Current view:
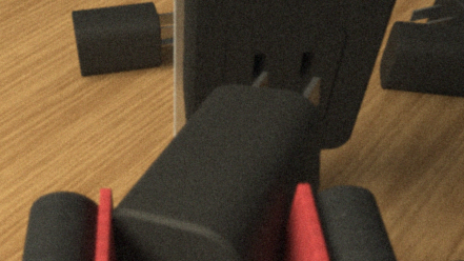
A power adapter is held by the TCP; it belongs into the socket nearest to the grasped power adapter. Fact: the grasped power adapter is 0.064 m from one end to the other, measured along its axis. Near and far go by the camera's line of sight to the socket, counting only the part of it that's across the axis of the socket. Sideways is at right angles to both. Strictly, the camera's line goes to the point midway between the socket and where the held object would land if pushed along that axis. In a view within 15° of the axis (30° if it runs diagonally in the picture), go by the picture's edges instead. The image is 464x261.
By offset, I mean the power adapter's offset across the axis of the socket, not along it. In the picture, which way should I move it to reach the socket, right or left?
left
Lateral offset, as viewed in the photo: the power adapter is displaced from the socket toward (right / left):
Right
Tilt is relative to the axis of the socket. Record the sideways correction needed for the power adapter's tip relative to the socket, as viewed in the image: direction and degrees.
Left, 26°
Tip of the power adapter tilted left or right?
Right
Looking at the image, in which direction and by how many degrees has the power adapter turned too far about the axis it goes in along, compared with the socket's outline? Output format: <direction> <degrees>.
counterclockwise 11
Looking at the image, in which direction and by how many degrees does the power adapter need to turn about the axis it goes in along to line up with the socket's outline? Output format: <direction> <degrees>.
clockwise 11
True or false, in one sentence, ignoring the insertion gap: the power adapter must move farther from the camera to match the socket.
True, it must move farther from the camera.
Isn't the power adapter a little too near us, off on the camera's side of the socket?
Yes
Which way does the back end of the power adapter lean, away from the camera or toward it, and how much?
Toward the camera, 16 degrees.
